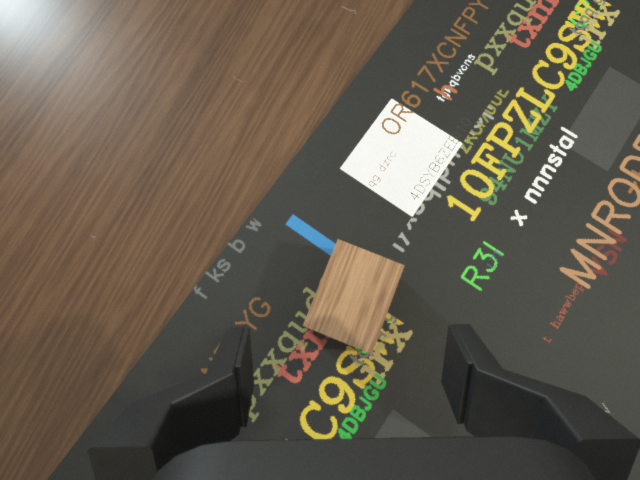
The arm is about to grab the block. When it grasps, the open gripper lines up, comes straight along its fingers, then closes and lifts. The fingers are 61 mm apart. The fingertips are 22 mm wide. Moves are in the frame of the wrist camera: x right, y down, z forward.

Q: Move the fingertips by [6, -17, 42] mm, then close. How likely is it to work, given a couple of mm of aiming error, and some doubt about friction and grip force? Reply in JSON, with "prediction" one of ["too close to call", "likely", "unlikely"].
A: {"prediction": "likely"}

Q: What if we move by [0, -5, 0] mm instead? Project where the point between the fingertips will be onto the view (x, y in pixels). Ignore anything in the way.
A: [348, 339]

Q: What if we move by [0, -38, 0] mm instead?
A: [348, 235]
